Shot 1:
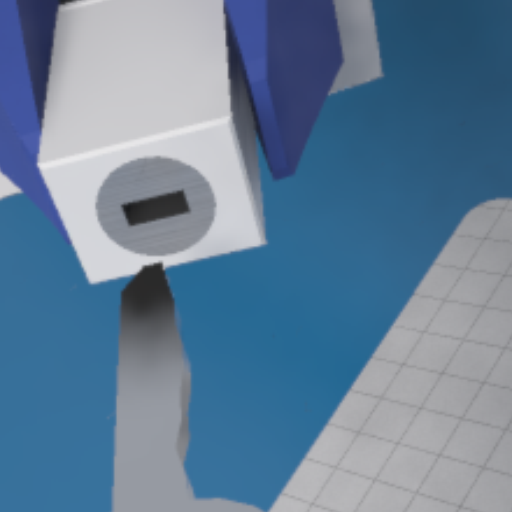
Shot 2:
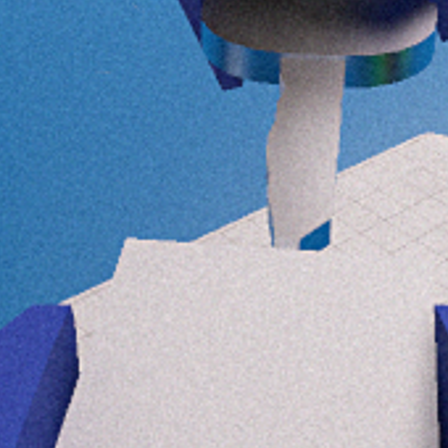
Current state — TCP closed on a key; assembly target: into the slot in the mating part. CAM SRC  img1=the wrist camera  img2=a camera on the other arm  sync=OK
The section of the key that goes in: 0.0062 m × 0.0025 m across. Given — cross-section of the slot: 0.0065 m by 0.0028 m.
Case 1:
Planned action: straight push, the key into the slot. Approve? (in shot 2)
Yes. It's lined up and straight, so guide it straight in.
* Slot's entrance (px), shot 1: [155, 208]
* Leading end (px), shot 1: [156, 273]
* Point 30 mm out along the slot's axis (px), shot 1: [153, 428]
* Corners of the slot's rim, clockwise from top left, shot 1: [120, 204], [183, 189], [190, 211], [129, 226]
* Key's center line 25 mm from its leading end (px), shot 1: [155, 476]
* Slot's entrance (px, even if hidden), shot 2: [276, 341]
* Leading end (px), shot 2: [286, 251]
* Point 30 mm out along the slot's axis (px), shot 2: [307, 121]
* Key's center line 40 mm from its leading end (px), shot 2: [318, 23]
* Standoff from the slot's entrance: 10.2 mm
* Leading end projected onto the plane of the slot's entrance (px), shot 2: [274, 340]
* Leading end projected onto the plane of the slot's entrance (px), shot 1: [157, 207]
